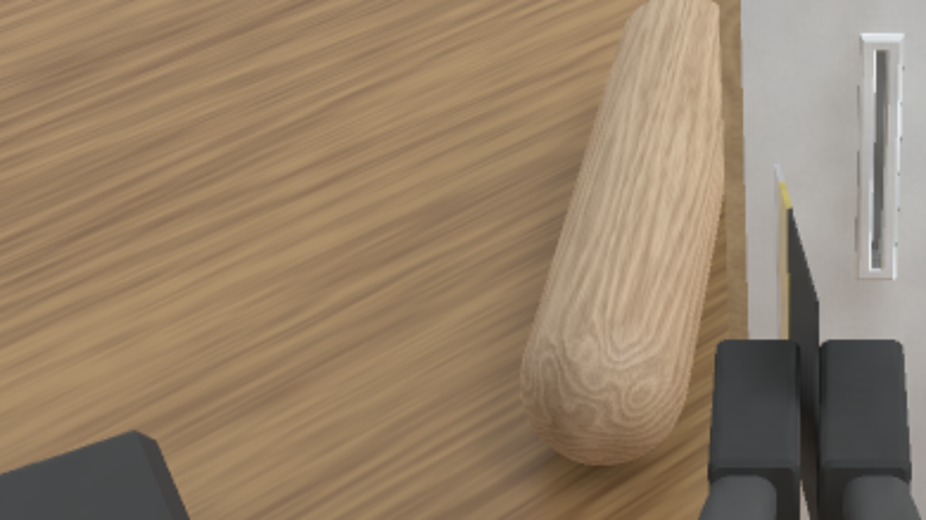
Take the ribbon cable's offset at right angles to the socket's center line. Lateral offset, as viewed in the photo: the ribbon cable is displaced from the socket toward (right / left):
Left
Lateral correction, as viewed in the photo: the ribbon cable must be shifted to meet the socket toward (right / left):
Right
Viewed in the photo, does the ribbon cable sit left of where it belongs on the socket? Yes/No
Yes
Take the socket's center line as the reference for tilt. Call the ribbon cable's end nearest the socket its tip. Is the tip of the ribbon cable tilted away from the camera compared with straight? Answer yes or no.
yes
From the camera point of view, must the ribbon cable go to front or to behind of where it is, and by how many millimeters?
To front, 8 mm
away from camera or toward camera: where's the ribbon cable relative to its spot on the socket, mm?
away from camera, 8 mm
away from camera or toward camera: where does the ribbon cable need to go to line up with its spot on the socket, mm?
toward camera, 8 mm
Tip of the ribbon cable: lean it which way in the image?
Right
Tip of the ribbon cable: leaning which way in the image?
Left
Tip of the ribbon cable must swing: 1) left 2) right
2
